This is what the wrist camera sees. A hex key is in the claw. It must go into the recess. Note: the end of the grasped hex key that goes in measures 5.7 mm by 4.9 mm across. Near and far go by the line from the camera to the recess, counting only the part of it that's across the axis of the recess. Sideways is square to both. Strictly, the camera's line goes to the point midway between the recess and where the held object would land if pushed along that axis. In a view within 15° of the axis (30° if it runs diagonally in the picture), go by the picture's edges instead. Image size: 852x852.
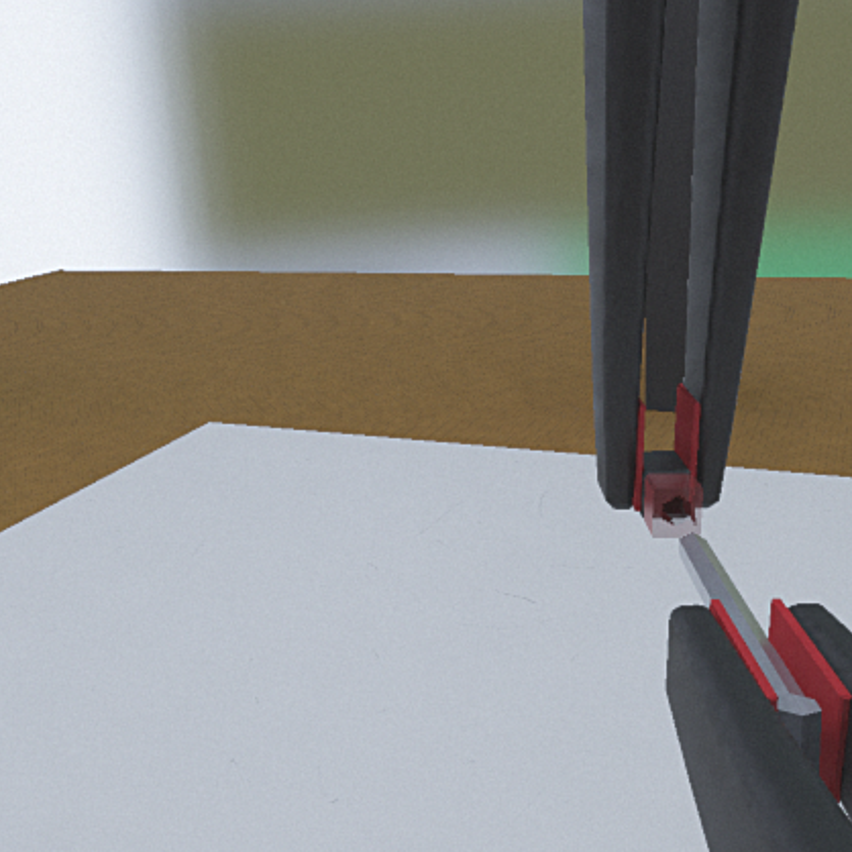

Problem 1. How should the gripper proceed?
Tilt the hex key's tail end 10° to the far side, pivoting on its tip. Move the hex key 0.9 mm right and 0.8 mm to the far side. Then guide it straight in.
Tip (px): (691, 546)
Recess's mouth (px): (677, 513)
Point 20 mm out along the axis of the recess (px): (704, 556)
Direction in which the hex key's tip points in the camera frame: [0.12, -0.15, 0.98]
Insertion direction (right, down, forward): [0.02, -0.28, 0.96]
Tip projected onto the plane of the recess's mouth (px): (671, 512)
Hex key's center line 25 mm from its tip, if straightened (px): (731, 612)
